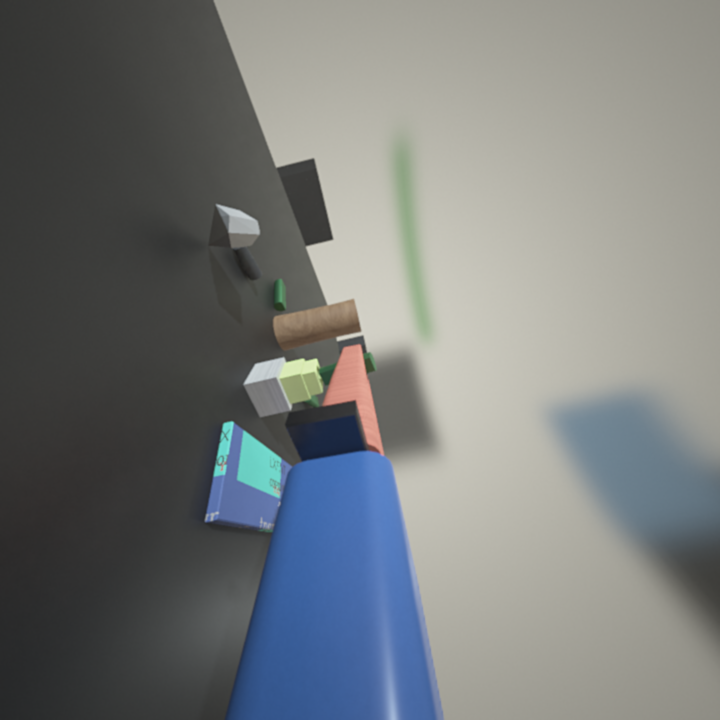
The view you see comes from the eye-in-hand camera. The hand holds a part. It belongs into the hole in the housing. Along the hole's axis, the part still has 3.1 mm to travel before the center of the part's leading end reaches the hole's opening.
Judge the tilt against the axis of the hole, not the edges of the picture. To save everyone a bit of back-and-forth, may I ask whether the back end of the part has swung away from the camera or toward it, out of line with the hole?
Toward
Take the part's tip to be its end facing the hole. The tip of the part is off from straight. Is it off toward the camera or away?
away
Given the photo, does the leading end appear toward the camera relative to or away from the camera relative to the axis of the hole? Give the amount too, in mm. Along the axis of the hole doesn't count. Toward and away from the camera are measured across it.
Unclear from this view: somewhere between 9.0 mm toward and 11.0 mm away. I'd look again from closer, or from another side.
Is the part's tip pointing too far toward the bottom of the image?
Yes
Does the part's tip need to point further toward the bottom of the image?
No
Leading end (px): [323, 376]
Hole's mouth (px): [319, 375]
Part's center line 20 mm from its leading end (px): [345, 370]
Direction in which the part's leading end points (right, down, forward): [-0.92, 0.30, 0.24]
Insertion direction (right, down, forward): [-0.97, 0.23, 0.02]
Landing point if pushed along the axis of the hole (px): [319, 377]
